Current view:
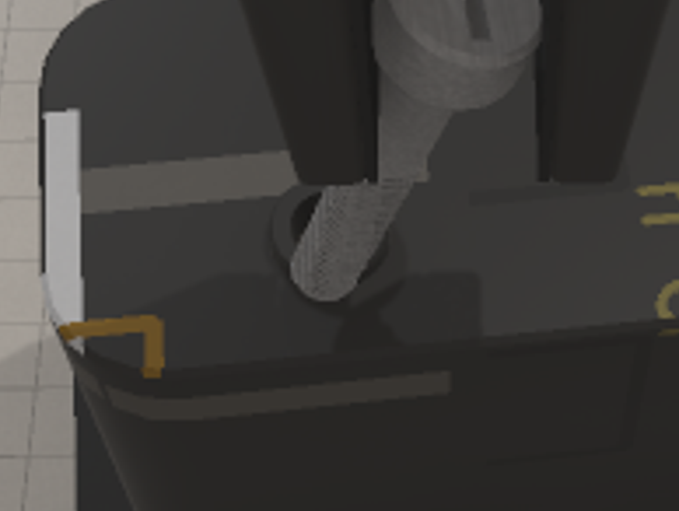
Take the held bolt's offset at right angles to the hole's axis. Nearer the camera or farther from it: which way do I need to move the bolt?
Farther from it.
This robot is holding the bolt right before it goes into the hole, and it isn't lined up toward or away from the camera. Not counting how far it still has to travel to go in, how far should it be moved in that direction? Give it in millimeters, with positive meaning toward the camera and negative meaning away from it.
-5 mm
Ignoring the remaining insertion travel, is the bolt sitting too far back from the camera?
No.
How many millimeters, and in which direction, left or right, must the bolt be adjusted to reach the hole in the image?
1 mm, right
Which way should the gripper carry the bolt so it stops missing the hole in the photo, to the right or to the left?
It should carry it to the right.
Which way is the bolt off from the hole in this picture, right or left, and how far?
Left, 1 mm
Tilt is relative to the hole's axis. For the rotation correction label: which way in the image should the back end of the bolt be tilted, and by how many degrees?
Left, 17°
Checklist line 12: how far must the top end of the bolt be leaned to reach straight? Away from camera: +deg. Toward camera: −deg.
3°
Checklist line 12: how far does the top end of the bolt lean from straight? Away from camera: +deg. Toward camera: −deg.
-3°
